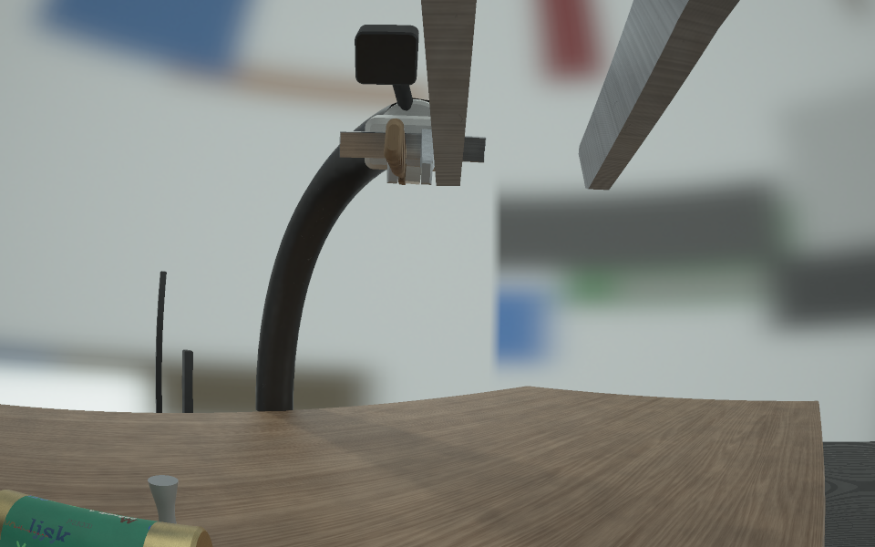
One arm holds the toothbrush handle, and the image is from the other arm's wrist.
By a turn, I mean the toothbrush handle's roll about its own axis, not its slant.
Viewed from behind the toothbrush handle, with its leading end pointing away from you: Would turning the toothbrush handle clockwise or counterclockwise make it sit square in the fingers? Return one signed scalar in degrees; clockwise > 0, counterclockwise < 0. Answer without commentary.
3
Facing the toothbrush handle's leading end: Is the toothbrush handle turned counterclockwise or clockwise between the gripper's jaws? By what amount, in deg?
3 degrees clockwise
